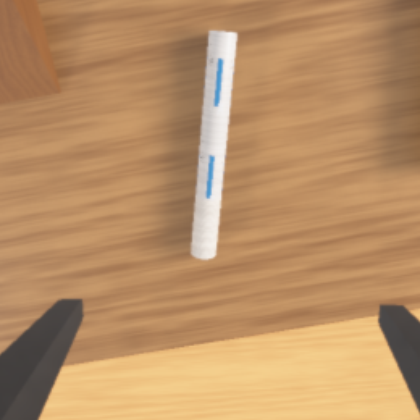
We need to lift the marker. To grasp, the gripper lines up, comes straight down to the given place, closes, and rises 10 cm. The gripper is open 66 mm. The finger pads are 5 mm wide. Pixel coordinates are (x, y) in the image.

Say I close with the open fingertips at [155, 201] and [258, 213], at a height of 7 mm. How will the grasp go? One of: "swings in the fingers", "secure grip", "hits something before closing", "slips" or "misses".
secure grip
